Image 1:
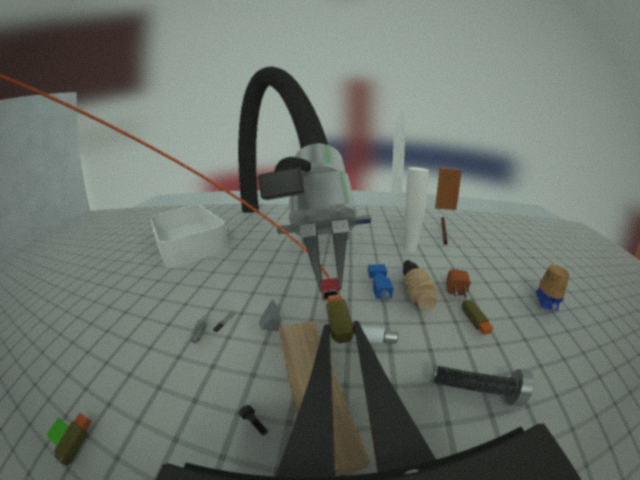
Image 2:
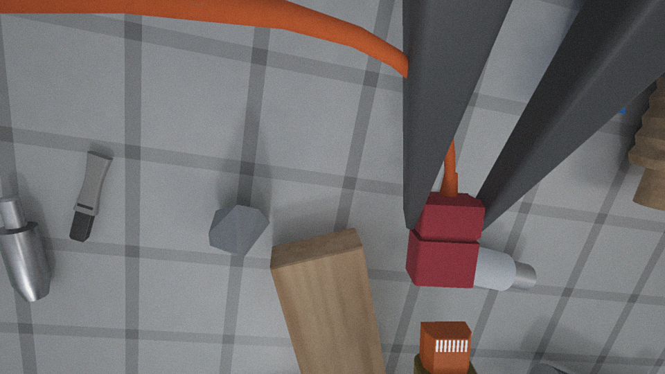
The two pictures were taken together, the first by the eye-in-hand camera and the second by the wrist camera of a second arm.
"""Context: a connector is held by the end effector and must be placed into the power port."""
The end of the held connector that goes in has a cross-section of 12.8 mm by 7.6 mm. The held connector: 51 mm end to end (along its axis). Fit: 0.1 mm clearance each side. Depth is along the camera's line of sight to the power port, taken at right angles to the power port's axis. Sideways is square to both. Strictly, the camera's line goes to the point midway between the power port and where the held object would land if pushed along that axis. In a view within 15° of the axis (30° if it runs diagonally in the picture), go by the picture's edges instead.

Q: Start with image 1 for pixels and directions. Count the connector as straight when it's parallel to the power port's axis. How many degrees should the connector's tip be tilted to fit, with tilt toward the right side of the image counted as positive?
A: 5°

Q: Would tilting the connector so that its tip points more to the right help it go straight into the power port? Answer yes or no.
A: yes
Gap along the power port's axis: 13.3 mm
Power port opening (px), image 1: (330, 295)
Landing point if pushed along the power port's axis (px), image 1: (333, 291)
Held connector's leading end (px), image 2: (447, 329)

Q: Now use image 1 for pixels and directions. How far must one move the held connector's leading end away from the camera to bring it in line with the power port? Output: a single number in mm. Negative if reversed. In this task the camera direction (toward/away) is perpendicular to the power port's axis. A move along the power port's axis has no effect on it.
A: +3.7
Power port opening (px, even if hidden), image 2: (437, 278)
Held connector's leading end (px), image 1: (334, 299)

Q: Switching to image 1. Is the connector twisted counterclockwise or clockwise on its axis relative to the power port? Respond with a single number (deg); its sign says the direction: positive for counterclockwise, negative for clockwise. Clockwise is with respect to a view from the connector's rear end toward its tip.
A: +2
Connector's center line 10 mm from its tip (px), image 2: (445, 360)
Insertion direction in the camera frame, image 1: [0.01, -0.30, 0.95]
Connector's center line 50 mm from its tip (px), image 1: (343, 337)
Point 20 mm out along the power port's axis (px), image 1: (331, 307)
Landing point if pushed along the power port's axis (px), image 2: (453, 285)
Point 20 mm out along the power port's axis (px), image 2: (429, 341)
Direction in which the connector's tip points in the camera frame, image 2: [-0.02, -0.98, -0.21]
